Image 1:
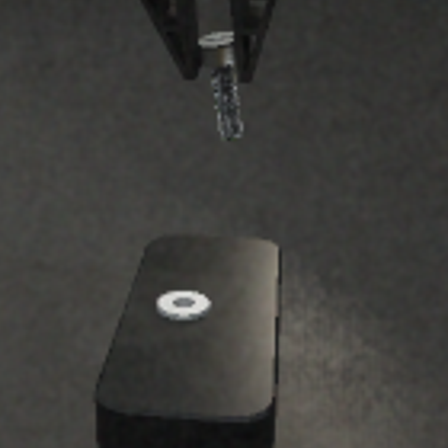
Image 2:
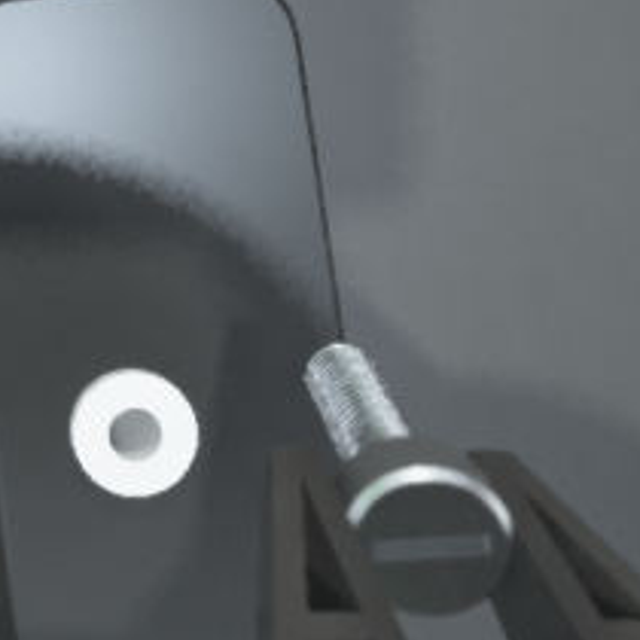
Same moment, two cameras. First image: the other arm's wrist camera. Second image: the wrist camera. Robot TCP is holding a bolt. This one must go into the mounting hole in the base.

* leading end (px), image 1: (231, 135)
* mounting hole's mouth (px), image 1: (183, 302)
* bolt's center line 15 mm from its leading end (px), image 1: (224, 83)
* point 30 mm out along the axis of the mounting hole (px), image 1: (184, 199)
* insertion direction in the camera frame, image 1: [0.03, 0.90, 0.43]
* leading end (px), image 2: (340, 374)
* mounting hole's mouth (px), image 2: (135, 434)
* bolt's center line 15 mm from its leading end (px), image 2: (385, 462)
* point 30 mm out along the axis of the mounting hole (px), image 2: (210, 543)
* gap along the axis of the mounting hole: 42 mm
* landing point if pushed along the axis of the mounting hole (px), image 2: (204, 263)
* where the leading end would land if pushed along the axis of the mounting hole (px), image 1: (227, 276)

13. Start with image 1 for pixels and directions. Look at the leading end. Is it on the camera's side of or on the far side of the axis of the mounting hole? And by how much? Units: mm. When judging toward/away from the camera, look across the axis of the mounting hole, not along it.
17 mm to the far side

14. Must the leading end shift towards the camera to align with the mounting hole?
yes

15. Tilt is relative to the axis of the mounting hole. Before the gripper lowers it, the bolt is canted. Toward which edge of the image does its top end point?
Left

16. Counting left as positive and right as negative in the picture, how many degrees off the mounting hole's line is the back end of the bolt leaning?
9.2°

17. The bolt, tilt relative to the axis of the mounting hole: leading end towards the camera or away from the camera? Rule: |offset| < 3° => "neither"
away

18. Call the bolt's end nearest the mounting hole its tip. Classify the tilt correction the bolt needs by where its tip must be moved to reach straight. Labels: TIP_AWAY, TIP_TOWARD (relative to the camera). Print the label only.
TIP_TOWARD

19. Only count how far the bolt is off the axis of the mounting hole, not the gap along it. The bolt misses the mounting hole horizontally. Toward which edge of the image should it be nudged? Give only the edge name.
left

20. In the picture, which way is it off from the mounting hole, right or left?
right

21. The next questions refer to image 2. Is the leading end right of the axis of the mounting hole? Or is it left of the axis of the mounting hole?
right

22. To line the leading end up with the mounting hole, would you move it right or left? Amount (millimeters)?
8 mm left
